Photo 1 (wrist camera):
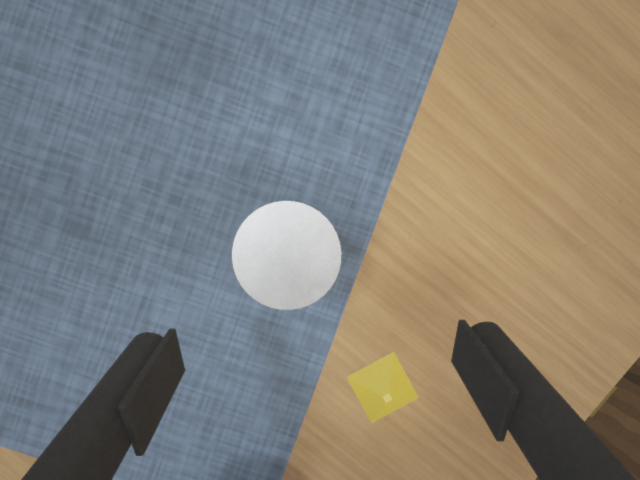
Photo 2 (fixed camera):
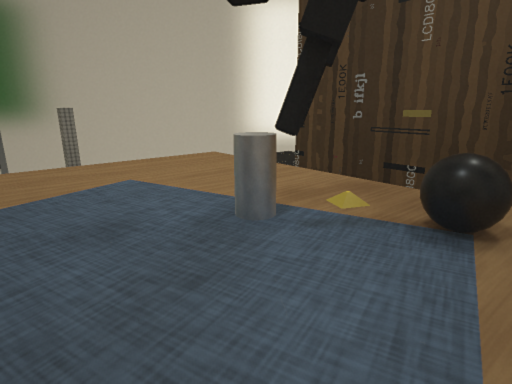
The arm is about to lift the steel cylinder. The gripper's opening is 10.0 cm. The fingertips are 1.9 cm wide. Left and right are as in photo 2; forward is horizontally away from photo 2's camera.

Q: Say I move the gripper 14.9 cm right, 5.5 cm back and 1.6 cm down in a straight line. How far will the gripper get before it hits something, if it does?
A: All the way
